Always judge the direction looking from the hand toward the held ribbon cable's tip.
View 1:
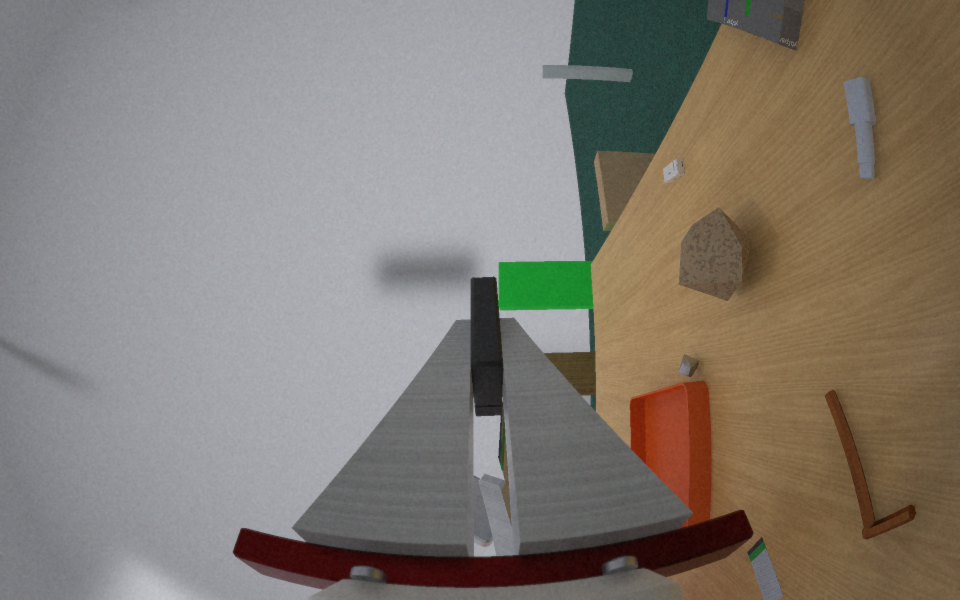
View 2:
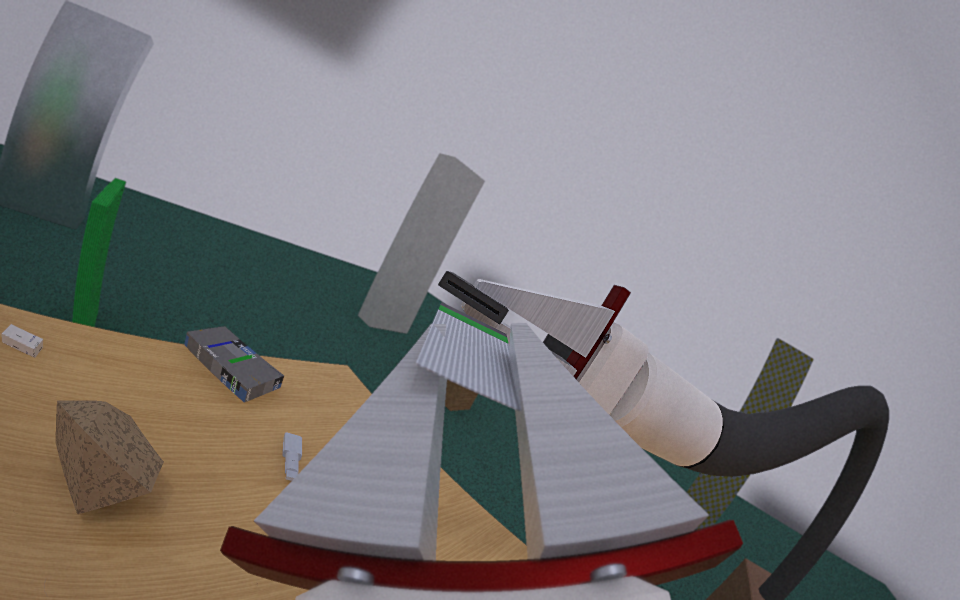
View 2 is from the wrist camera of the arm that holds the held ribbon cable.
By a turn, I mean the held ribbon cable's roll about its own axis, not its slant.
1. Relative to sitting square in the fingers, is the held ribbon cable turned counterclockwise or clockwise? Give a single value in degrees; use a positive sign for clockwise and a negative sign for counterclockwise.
28
